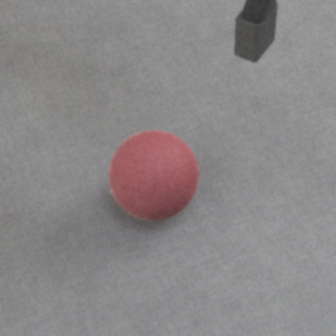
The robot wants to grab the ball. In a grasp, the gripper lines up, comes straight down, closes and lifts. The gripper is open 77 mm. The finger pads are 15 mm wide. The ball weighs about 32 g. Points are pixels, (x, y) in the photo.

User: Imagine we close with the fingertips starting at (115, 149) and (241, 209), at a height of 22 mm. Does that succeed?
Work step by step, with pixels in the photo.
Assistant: Way in: clear.
The fingers overlap it by 25 mm from their tips.
Width at the pads: 46 mm
Once gripped, the pads press on it head-on.
Weight: about 32 g
Center of mass: (153, 175), 5 mm horizontally from the middle of where it's gripped
The pads can hold that.
Answer: Yes.
